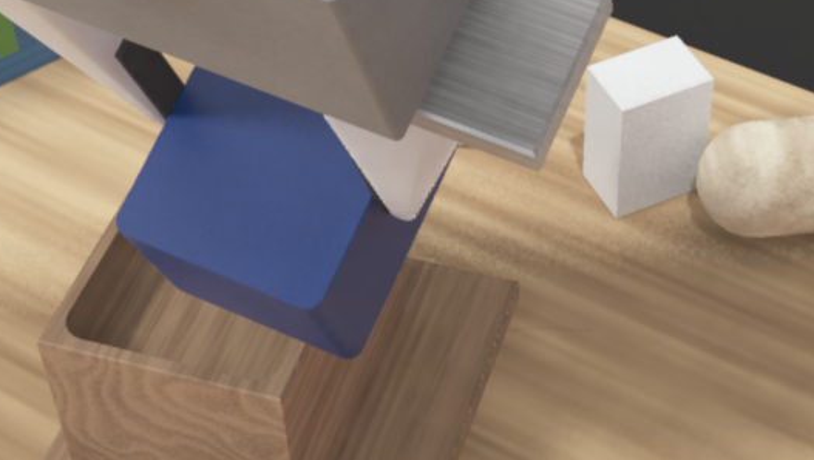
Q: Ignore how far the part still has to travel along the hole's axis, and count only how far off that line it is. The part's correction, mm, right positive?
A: -19.9 mm

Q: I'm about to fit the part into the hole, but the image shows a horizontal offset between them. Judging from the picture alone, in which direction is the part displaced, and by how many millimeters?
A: Right, 19.9 mm.

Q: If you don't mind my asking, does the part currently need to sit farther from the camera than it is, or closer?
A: farther

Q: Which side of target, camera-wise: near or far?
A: Near.

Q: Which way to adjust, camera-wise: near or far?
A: Far.

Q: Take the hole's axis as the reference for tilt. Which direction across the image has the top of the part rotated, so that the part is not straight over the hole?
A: Left

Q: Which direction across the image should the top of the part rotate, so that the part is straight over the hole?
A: Right

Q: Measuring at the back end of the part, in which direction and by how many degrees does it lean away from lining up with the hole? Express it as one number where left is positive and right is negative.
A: +11°

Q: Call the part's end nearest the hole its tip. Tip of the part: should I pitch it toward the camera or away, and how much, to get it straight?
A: Toward, 23°

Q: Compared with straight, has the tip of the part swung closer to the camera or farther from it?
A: farther

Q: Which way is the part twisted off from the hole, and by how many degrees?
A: Clockwise, 9°

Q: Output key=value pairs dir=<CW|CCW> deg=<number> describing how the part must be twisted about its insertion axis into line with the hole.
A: dir=CCW deg=9
